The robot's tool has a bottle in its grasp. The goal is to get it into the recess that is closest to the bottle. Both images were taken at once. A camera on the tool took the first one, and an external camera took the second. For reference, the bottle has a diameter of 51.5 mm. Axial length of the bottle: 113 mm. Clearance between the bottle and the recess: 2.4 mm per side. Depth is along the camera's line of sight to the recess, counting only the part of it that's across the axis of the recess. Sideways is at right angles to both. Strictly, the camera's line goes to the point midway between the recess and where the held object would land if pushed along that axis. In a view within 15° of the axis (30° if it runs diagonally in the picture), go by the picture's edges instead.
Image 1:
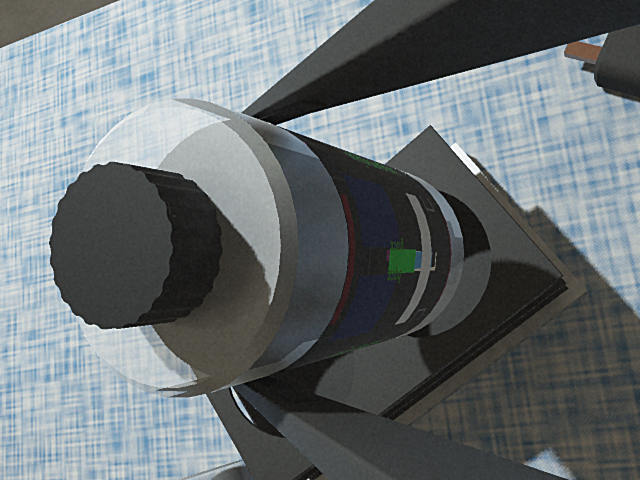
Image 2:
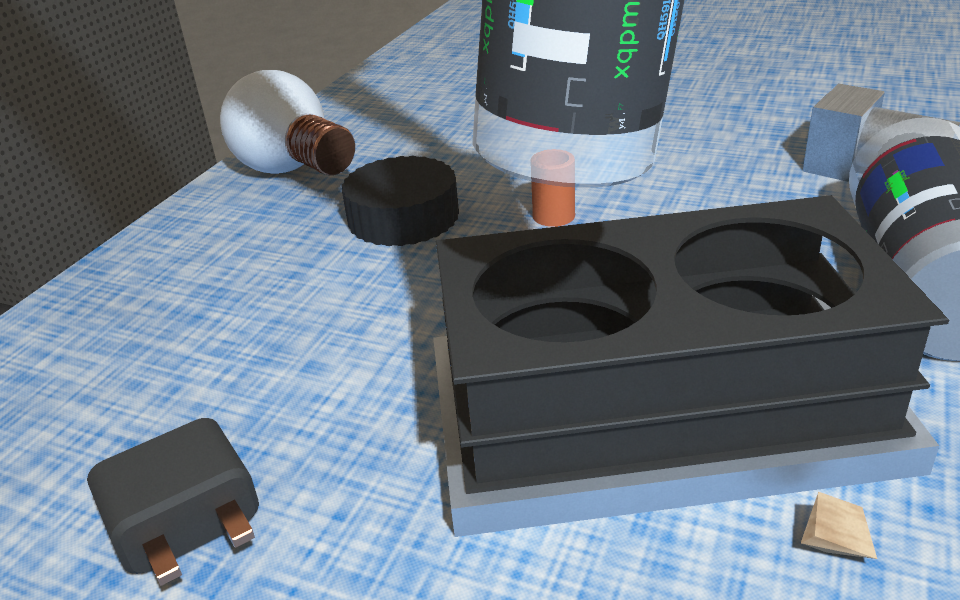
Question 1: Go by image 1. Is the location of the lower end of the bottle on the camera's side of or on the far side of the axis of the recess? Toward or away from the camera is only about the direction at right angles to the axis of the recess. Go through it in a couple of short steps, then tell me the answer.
Image 1: leading end at (383, 253), recess at (413, 261)
Image 2: leading end at (562, 154), recess at (563, 286)
Let g be the gap along the axis, d the offset away from image 1's camera, and s the offset downward in image 1
s ≈ 2.5 mm
In image 1 it looks 9.3 mm out along the axis: 0.29 g + 0.96 d - 0.02 s = 9.3
In image 2 it looks 37.5 mm out along the axis: 0.83 g - 0.47 d + 0.31 s = 37.5
Solving: g = 42.5 mm, d = -3.1 mm
=> Camera's side

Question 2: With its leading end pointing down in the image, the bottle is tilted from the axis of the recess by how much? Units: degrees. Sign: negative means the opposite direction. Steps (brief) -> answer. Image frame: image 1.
Leading end at (383, 253)
50 mm back along its center line: (305, 251)
If it were straight, that would be at (320, 221)
The difference has a component of 33.1 px down in the image
At about 4.16 px/mm, that's 33.1 / 4.16 = 8.0 mm
Its tail end leans asin(8.0 / 50) = 9° that way, so its leading end points up in the image
=> -9

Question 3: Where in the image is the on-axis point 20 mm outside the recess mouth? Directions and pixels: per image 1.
(398, 253)

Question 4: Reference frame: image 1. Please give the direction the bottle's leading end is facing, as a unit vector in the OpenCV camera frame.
[0.46, 0.02, 0.89]

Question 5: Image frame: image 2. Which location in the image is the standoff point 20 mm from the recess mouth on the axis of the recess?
(562, 230)

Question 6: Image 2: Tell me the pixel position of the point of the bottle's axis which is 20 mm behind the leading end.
(571, 84)

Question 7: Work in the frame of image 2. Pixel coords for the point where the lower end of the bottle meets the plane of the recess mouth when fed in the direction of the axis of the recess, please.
(564, 279)

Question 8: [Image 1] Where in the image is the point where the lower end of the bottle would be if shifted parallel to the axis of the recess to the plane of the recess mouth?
(417, 270)
